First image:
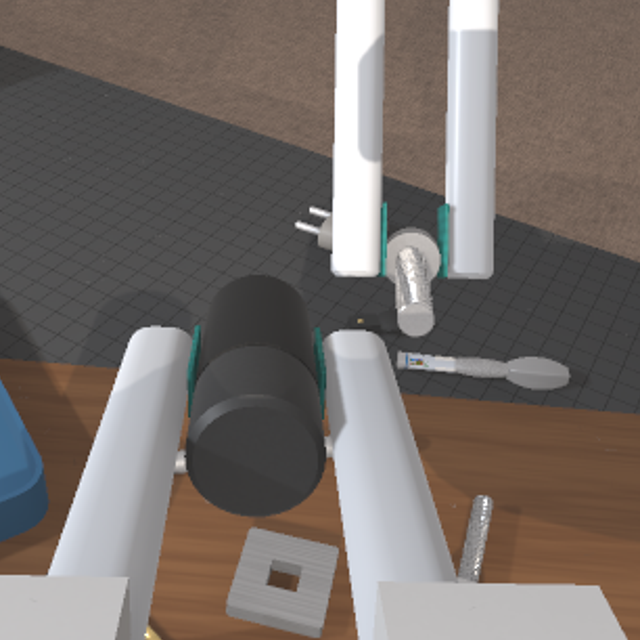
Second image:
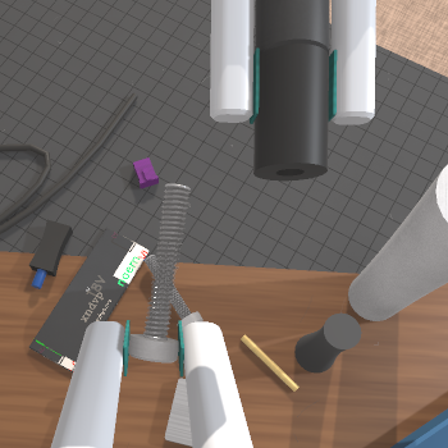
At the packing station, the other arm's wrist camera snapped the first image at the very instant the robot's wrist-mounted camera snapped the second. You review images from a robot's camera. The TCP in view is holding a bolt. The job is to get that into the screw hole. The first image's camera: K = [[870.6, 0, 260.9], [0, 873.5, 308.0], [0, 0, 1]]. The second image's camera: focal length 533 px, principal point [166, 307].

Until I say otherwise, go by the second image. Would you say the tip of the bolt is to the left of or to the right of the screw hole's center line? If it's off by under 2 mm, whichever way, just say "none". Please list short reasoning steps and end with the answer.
Tip at [177, 186], screw hole at [290, 172]
Gap along the axis ≈ 4.7 mm
Pushed straight in, it lands at [178, 170]
Its miss has a component of 112.0 px to the left
Scale that way ≈ 3.35 px/mm
Offset = 112.0 / 3.35 = 33.4 mm
So: Left

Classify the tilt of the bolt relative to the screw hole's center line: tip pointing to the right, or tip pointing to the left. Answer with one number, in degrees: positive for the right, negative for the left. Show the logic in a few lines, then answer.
Tip at [177, 186]
50 mm back along its center line: [153, 350]
If it were straight, that would be at [176, 352]
The difference has a component of 23.3 px to the left
At about 3.27 px/mm, that's 23.3 / 3.27 = 7.1 mm
Its back end leans asin(7.1 / 50) = 8° that way, so its tip points to the right
So: 8

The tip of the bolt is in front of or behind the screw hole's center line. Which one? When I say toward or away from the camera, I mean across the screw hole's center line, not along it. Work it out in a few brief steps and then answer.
The second image: tip at [177, 186], screw hole at [290, 172]
The first image: tip at [415, 320], screw hole at [257, 323]
Let g be the gap along the axis, d the offset away from the second image's camera, and s the offset to the right in the second image
s ≈ -33.4 mm
In the second image it looks 2.7 mm out along the axis: 0.97 g + 0.24 d + 0.02 s = 2.7
In the first image it looks 1.4 mm out along the axis: 0.39 g - 0.91 d + 0.13 s = 1.4
Solving: g = 4.6 mm, d = -4.4 mm
So: In front
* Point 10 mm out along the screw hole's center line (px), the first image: [258, 305]
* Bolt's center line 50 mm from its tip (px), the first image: [410, 257]
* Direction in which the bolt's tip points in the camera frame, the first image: [-0.14, 0.32, -0.94]
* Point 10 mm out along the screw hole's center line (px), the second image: [289, 205]
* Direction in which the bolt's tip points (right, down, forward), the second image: [0.15, -0.99, -0.05]
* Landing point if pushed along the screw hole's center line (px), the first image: [419, 329]
